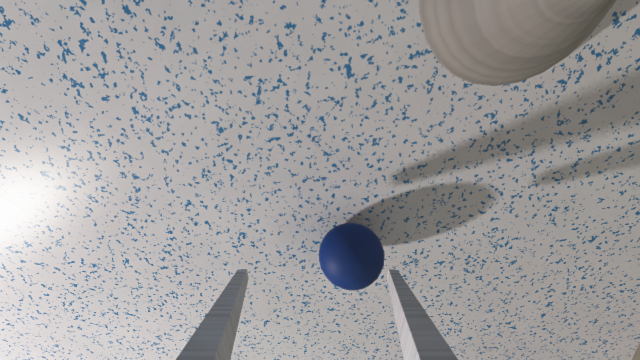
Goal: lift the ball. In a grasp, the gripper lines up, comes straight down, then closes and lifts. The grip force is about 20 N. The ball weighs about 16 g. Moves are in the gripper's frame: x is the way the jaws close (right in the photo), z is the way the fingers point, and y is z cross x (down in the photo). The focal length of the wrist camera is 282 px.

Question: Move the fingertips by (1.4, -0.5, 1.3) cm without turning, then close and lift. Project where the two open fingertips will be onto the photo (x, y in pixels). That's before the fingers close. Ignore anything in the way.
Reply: (279, 247) and (410, 248)

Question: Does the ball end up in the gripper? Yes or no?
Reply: No

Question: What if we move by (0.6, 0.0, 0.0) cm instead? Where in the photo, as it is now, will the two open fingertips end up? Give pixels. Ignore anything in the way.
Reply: (260, 273) and (399, 273)

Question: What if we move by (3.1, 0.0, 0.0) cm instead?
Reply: (310, 273) and (449, 273)
